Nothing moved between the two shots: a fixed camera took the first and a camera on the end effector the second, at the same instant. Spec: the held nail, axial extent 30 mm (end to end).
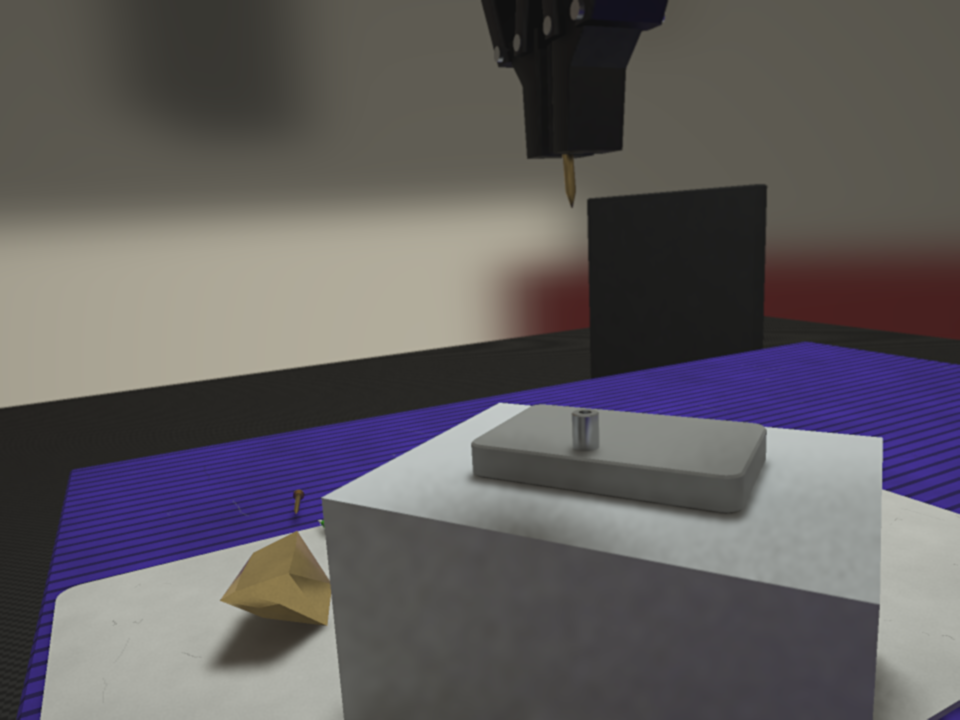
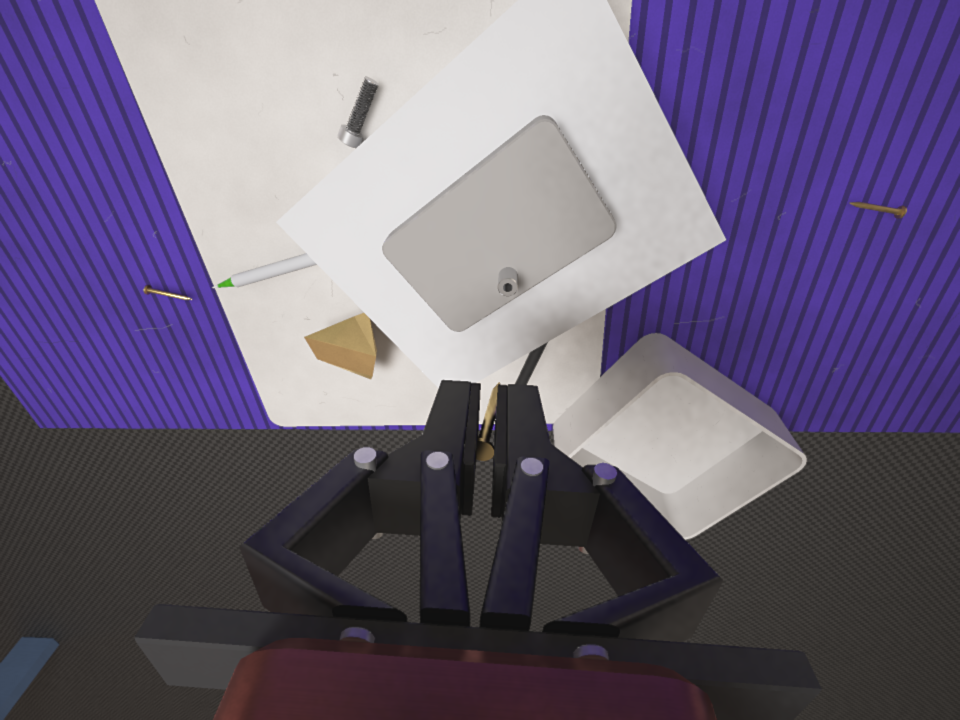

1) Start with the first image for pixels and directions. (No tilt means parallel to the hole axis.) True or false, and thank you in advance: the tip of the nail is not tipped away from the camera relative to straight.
True

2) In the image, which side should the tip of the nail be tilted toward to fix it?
Left

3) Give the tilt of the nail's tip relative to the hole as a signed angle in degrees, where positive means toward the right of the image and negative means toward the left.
+3°

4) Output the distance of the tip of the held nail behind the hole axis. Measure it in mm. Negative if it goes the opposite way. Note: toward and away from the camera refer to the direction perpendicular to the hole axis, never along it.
0

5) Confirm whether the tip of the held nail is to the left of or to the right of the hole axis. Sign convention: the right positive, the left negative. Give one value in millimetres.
-2

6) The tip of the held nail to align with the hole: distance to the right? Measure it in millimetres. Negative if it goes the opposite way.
+2
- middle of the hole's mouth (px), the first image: (585, 412)
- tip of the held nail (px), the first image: (572, 207)
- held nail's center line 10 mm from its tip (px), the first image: (569, 173)
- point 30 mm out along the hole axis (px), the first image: (582, 315)
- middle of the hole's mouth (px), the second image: (507, 287)
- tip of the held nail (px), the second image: (499, 382)
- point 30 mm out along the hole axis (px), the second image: (506, 324)
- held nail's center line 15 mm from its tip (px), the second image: (490, 413)
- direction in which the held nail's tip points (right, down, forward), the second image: [0.19, -0.54, 0.82]
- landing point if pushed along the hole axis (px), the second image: (503, 291)
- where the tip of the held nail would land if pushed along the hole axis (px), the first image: (577, 411)
